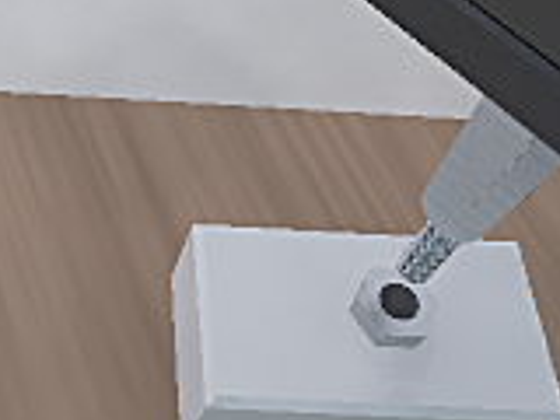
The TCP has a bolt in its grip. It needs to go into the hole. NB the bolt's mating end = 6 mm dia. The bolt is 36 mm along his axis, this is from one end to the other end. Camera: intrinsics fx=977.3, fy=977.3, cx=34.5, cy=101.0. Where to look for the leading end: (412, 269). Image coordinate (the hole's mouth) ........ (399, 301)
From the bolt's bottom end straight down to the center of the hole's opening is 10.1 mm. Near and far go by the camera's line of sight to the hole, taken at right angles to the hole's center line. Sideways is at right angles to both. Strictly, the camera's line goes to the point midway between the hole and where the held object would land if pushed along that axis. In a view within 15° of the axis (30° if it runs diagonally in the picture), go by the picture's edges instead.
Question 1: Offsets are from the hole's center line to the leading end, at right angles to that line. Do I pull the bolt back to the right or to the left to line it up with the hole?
right
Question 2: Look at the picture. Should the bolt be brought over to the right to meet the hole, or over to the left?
right
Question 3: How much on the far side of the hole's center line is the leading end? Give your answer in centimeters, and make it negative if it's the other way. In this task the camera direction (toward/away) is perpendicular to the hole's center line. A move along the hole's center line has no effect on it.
0.02
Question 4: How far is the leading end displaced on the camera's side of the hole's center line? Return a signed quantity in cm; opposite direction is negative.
-0.02
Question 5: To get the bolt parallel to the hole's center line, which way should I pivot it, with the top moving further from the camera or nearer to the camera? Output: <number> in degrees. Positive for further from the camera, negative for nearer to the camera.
-1
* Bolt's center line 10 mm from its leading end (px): (435, 242)
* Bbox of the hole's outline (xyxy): [378, 282, 419, 320]
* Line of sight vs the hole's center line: 33°
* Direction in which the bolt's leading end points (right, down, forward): [-0.08, 0.58, 0.81]
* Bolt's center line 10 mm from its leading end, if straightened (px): (434, 242)
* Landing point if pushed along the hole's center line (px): (391, 293)
